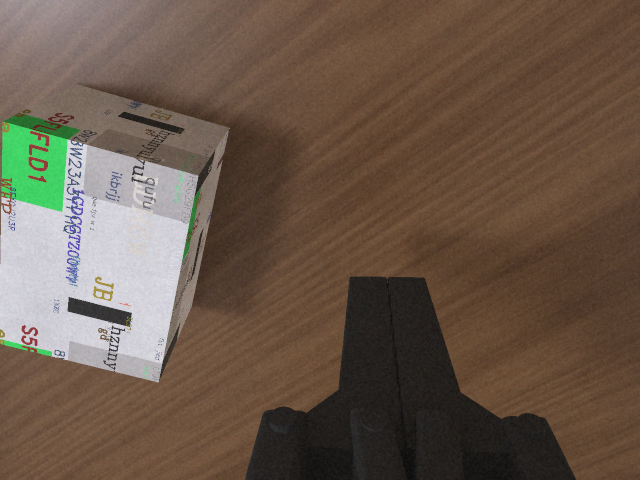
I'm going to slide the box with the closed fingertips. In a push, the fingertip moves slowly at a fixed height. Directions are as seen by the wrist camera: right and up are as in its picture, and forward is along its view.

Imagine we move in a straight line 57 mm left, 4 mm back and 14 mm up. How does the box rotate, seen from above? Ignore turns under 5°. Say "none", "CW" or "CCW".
CCW

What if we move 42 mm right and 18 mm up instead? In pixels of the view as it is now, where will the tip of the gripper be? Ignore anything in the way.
[555, 224]

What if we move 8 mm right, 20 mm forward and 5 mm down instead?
[406, 309]

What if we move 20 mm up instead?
[386, 218]
